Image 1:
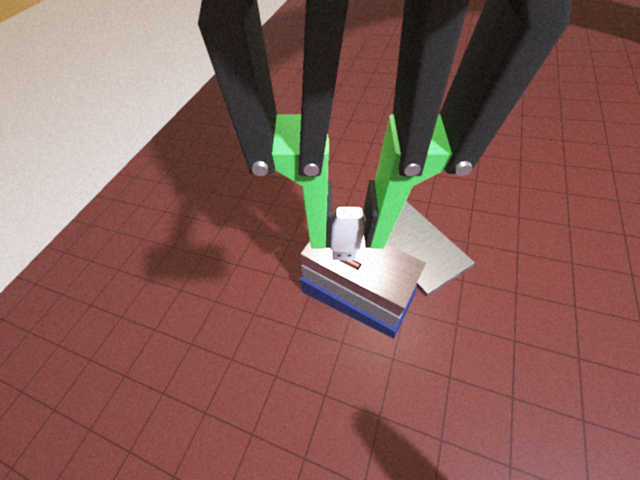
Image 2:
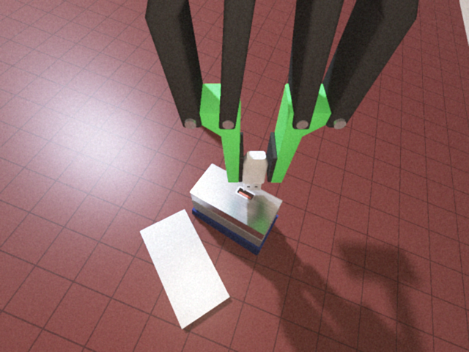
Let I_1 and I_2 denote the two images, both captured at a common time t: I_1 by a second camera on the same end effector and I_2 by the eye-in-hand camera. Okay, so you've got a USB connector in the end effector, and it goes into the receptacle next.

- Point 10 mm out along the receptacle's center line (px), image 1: (351, 253)
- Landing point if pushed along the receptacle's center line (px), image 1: (342, 263)
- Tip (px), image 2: (251, 187)
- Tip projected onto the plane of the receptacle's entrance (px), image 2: (250, 192)
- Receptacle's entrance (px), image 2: (245, 193)
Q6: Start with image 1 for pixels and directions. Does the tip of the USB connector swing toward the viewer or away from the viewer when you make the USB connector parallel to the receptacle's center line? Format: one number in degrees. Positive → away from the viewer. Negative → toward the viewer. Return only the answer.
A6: 0
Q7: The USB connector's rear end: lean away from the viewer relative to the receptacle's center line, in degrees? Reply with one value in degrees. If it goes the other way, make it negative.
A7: 0
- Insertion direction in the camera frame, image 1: [0.02, 0.52, 0.85]
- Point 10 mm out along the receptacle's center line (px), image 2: (246, 187)
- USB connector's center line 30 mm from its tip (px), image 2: (254, 164)
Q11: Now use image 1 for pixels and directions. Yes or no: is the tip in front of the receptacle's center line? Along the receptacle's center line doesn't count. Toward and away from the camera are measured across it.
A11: Yes
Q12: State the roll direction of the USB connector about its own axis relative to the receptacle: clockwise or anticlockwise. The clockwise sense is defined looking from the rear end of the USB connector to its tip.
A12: Anticlockwise
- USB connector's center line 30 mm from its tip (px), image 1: (347, 224)
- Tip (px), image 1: (343, 256)
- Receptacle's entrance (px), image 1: (350, 262)
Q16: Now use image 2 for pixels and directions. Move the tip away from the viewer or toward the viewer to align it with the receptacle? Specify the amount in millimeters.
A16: Toward, 2 mm
